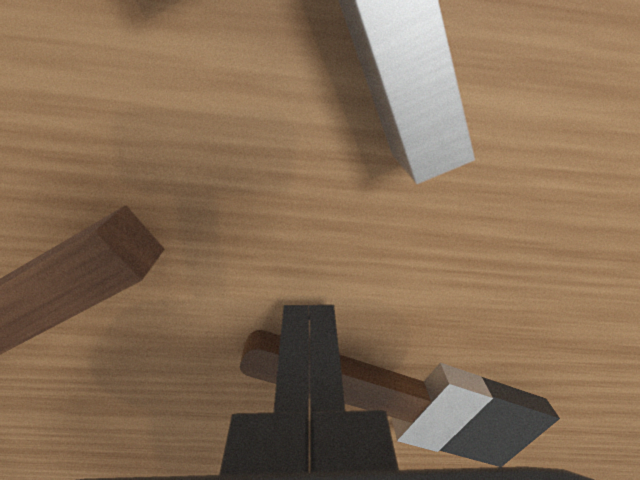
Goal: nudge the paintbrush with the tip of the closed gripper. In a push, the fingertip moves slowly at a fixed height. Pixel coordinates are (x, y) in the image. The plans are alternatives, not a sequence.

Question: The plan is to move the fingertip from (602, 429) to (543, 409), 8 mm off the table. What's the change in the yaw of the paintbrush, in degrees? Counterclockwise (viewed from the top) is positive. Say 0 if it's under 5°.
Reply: 0

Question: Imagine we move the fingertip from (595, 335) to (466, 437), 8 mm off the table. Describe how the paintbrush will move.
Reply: It slides, and turns clockwise by about 25° (seen from above).

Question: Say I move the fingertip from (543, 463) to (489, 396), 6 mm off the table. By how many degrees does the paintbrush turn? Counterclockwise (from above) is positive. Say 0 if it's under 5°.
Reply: 15

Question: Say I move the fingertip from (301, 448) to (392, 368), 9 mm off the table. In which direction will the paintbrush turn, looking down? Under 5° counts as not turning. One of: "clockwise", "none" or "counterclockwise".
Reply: clockwise

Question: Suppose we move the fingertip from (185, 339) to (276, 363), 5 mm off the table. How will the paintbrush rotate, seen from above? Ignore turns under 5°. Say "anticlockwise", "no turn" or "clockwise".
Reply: no turn

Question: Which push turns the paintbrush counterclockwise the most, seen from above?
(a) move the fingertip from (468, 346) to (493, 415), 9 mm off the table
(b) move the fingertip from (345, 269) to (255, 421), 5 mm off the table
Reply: (b)
